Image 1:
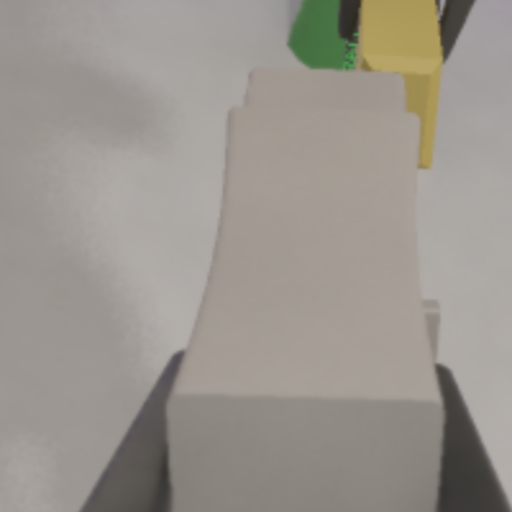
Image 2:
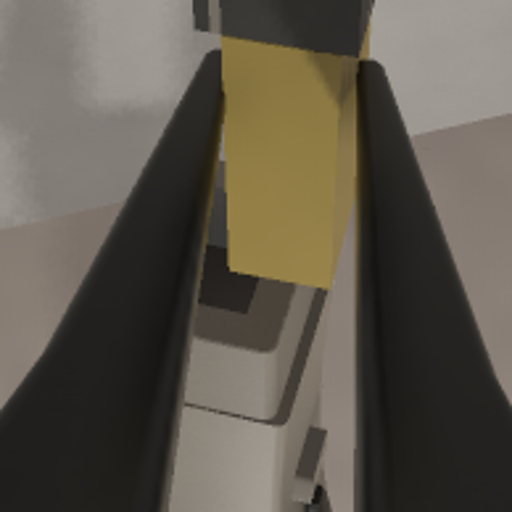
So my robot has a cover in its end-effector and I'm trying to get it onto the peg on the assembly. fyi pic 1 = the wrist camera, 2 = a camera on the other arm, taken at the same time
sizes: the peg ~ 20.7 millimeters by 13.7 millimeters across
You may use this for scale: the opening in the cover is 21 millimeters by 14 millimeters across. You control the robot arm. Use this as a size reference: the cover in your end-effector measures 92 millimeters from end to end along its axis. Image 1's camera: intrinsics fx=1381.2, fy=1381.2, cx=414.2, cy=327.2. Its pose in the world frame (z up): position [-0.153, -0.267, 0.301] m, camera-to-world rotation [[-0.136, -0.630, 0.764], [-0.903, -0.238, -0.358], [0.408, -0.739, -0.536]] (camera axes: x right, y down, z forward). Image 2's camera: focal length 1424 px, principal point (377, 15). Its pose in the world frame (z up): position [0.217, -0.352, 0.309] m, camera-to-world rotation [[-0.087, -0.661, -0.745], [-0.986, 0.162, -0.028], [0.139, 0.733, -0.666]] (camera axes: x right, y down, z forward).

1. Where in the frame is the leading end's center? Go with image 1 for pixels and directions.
(325, 159)
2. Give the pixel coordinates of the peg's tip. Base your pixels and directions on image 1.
(397, 118)
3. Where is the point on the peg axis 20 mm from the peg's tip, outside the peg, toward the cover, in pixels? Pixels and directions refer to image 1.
(400, 168)
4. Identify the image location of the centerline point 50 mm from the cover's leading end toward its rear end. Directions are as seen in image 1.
(315, 319)
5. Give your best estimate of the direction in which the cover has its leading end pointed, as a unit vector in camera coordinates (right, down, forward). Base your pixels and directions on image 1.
[-0.03, -0.53, 0.84]
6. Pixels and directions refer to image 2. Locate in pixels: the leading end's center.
(220, 246)
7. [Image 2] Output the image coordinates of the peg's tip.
(297, 229)
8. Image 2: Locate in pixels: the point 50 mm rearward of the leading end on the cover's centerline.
(228, 427)
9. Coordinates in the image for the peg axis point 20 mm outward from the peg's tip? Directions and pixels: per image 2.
(295, 313)
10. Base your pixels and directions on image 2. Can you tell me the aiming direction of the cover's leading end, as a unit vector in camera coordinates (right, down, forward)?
[0.05, -0.73, -0.68]
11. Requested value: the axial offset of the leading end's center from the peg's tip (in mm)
11.5 mm
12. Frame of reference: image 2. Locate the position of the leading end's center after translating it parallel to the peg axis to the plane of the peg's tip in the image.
(218, 195)
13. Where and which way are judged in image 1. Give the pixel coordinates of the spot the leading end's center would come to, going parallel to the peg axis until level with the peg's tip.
(326, 130)
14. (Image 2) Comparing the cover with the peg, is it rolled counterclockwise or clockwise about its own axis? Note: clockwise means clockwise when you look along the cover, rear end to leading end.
Counterclockwise
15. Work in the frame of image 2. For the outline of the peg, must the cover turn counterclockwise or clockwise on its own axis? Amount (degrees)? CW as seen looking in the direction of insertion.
Clockwise, 2°
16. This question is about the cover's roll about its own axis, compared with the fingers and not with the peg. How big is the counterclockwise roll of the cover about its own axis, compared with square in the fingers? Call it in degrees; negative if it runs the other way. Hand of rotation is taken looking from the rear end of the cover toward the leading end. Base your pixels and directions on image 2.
2
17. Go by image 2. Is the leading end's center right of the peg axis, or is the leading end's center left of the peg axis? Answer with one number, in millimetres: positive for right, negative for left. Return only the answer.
-10.8
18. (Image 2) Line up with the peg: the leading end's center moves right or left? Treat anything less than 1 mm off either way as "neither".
Right
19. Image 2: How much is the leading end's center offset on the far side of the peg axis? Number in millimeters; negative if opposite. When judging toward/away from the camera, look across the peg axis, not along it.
6.3
